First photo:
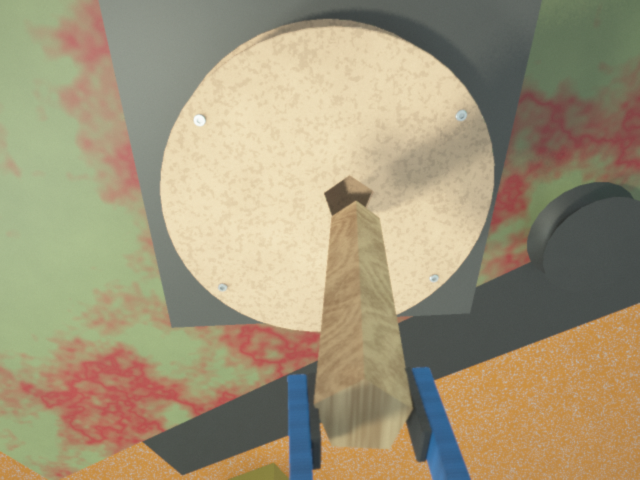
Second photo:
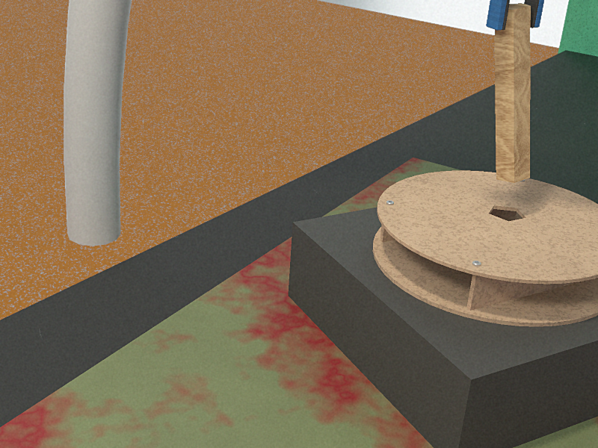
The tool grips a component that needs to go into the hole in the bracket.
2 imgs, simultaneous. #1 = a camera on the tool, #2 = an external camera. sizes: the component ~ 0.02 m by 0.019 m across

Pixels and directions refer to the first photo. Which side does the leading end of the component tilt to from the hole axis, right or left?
right
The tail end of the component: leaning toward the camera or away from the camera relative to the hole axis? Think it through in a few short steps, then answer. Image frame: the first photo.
Leading end at (355, 224)
50 mm back along its center line: (357, 285)
If it were straight, that would be at (377, 300)
The difference has a component of 17.9 px toward the camera
At about 2.46 px/mm, that's 17.9 / 2.46 = 7.3 mm
Its tail end leans asin(7.3 / 50) = 8° that way, so its leading end points away from the camera
Answer: toward
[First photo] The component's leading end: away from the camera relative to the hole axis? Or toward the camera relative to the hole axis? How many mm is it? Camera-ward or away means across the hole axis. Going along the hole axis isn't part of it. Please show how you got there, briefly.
The first photo: leading end at (355, 224), hole at (348, 199)
The second photo: leading end at (512, 176), hole at (506, 213)
Let g be the gap along the axis, d the offset away from the first photo's camera, and s the offset to the right in the first photo
s ≈ -0.3 mm
In the first photo it looks 10.6 mm out along the axis: 0.46 g + 0.89 d = 10.6
In the second photo it looks 22.7 mm out along the axis: 0.92 g - 0.18 d + 0.35 s = 22.7
Solving: g = 24.6 mm, d = -0.8 mm
Answer: toward, 0.8 mm
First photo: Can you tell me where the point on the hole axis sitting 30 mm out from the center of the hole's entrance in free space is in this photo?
(358, 232)
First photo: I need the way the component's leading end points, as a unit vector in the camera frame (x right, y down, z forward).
[0.06, -0.42, 0.91]
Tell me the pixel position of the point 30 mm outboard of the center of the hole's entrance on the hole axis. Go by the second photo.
(515, 169)
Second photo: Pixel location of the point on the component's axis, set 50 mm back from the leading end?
(512, 98)
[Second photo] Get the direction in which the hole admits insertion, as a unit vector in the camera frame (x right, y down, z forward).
[-0.06, 0.90, 0.44]
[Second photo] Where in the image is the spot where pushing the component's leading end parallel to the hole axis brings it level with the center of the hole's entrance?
(505, 212)
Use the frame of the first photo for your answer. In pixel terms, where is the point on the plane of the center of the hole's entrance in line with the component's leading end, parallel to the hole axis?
(347, 198)
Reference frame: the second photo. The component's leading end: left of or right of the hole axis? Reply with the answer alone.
left
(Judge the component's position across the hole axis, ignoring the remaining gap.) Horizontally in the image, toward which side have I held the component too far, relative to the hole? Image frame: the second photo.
The left.
